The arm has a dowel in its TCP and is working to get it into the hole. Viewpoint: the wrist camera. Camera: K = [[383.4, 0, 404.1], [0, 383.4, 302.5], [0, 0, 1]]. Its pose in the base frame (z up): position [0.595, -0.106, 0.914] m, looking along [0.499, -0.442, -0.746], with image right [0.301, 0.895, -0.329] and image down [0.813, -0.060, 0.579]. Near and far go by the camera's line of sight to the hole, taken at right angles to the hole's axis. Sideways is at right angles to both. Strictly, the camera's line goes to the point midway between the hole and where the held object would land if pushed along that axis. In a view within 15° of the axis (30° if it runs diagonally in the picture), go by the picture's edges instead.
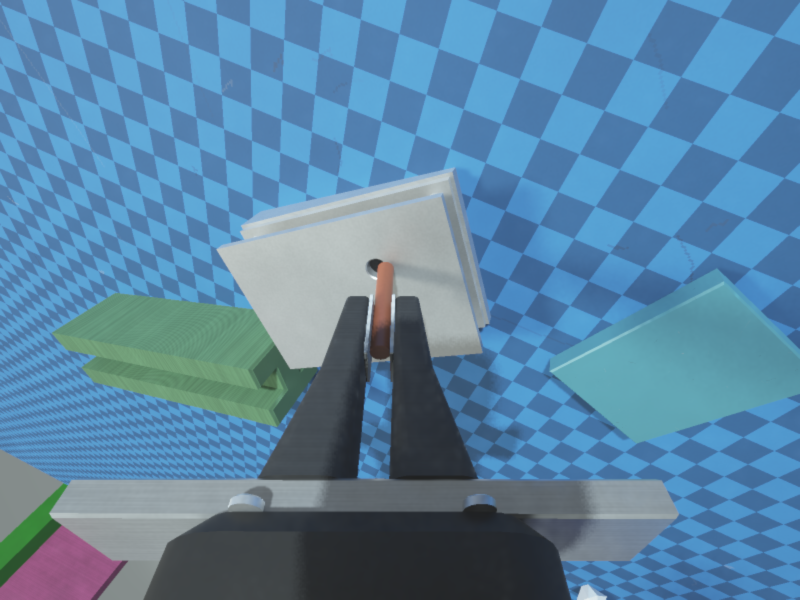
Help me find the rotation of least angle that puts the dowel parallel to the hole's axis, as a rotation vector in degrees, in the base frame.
[11, -8, 1]
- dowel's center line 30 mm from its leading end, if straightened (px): (355, 326)
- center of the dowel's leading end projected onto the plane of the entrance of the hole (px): (386, 267)
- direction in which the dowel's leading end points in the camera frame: [0.00, -0.64, 0.77]
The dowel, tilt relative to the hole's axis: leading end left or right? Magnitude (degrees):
left, 13°
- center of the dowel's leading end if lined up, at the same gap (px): (376, 270)
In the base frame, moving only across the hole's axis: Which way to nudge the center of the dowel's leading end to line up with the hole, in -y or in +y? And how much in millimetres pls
-y, 3.3 mm
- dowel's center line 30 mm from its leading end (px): (381, 334)
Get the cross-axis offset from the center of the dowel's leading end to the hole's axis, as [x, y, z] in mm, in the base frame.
[0.1, -3.3, 0.4]
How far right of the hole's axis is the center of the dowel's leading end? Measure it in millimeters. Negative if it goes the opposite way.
2.4
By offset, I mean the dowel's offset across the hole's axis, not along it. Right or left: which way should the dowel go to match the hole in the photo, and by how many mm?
Left, 2.4 mm
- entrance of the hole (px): (377, 269)
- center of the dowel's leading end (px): (385, 268)
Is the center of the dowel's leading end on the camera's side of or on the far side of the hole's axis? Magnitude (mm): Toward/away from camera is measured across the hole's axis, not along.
camera's side, 2.4 mm
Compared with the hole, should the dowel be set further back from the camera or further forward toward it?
Further back
